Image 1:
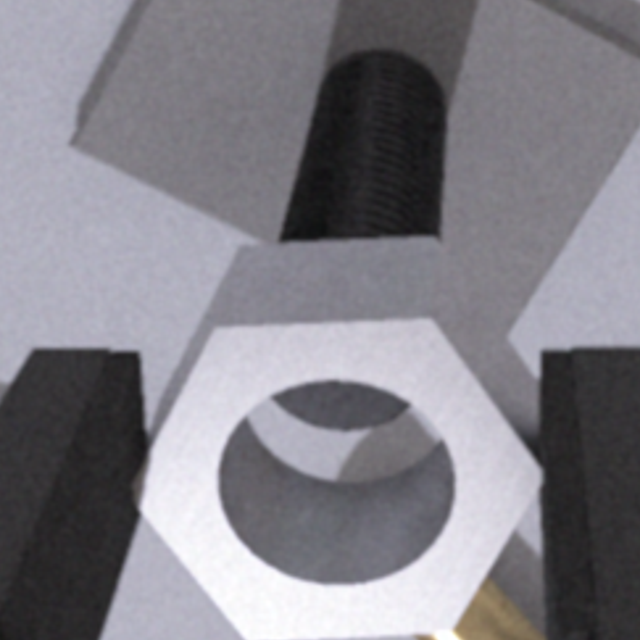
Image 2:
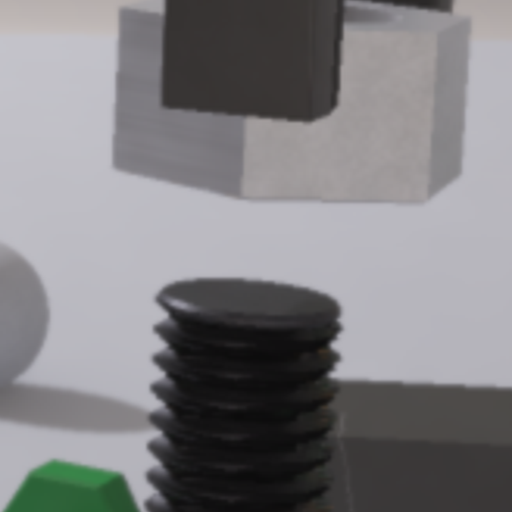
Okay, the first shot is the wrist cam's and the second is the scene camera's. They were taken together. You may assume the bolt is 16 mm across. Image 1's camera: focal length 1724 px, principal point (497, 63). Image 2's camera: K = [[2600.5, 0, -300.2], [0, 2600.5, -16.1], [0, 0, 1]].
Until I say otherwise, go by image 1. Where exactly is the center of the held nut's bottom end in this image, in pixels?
(349, 388)

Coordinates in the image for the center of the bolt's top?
(342, 354)

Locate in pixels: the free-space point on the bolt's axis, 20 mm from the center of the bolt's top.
(321, 486)

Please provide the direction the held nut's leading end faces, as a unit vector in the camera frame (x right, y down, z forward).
[-0.01, -0.33, 0.95]

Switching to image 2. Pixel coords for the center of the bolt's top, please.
(249, 295)

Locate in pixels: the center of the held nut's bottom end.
(287, 174)

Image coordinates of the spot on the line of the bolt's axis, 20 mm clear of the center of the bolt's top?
(262, 60)

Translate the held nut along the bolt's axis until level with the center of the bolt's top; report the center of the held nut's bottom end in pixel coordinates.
(279, 303)

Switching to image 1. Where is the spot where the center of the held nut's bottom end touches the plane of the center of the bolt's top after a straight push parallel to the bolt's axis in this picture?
(359, 323)

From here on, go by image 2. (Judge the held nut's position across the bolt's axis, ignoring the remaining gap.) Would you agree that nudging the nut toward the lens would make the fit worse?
Yes

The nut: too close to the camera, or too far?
Too close

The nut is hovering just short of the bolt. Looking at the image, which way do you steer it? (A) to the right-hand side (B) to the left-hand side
B
